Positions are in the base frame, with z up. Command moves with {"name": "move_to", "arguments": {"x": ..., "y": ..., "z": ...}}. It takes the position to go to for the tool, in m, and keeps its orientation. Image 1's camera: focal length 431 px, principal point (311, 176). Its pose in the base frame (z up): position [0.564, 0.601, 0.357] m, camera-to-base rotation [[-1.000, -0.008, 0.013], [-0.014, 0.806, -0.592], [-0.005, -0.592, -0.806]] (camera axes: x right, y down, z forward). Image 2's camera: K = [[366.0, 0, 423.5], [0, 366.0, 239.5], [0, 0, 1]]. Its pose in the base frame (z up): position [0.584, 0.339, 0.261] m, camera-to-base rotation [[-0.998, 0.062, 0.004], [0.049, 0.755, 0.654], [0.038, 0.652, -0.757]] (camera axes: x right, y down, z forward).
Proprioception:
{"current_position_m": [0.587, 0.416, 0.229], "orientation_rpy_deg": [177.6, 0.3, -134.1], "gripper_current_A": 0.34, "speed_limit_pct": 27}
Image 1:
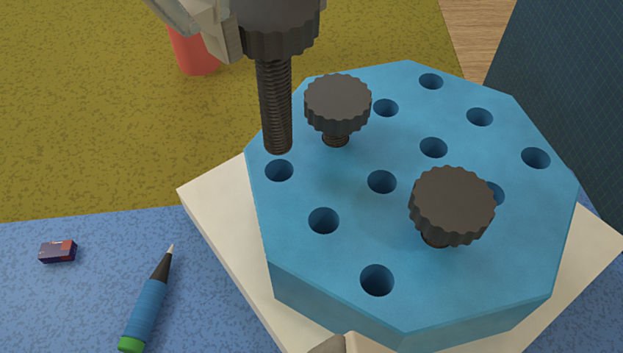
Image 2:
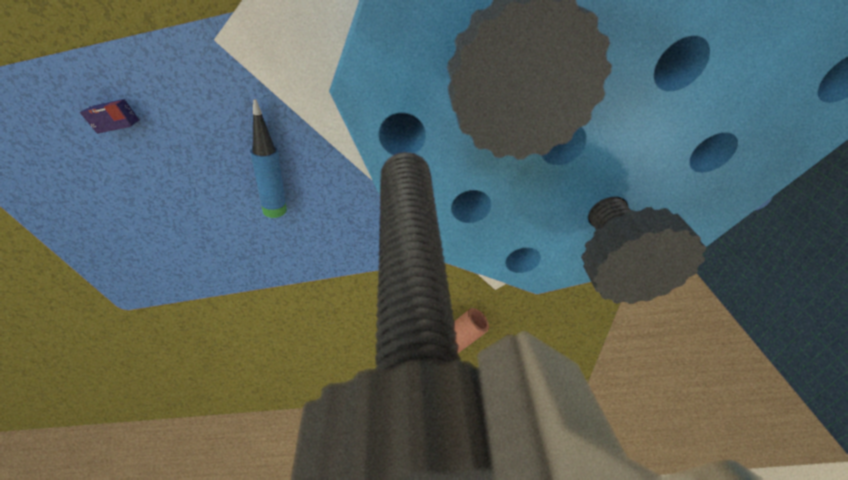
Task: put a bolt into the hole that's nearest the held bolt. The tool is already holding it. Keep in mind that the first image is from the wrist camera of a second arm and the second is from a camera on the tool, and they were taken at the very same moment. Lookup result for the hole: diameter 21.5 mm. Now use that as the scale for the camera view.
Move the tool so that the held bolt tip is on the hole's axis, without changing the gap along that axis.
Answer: {"name": "move_to", "arguments": {"x": 0.588, "y": 0.414, "z": 0.229}}

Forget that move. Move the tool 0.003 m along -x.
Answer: {"name": "move_to", "arguments": {"x": 0.584, "y": 0.416, "z": 0.229}}
